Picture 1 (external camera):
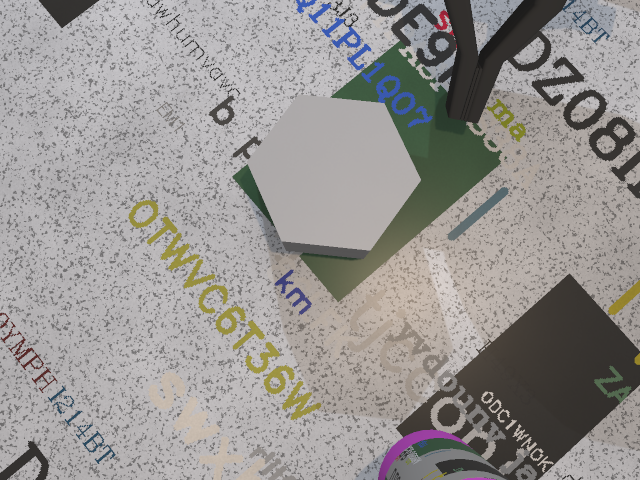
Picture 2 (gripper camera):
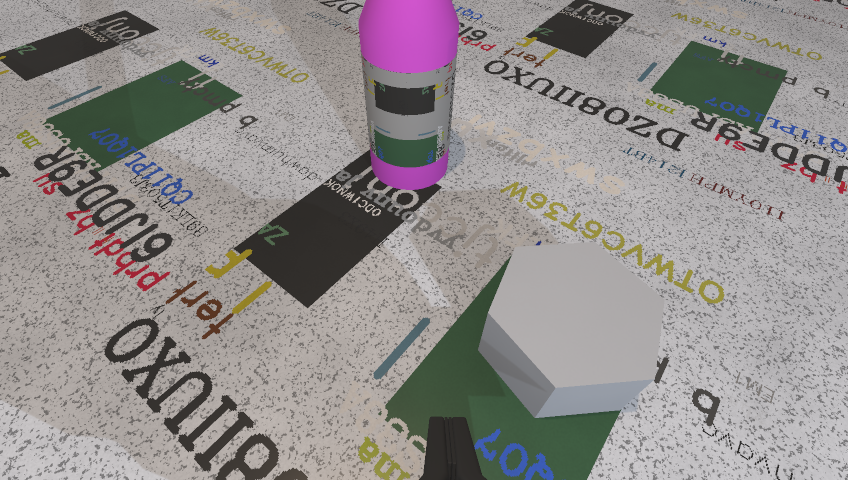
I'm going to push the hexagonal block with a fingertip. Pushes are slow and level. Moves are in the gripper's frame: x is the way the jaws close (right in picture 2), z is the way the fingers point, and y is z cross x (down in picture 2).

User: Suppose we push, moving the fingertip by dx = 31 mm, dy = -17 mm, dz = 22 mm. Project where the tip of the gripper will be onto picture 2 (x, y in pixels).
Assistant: [532, 361]

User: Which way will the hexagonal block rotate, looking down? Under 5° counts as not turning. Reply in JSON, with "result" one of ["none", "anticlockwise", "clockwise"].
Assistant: {"result": "none"}

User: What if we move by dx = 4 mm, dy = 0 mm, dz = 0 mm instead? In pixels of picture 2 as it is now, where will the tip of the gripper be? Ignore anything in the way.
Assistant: [459, 441]
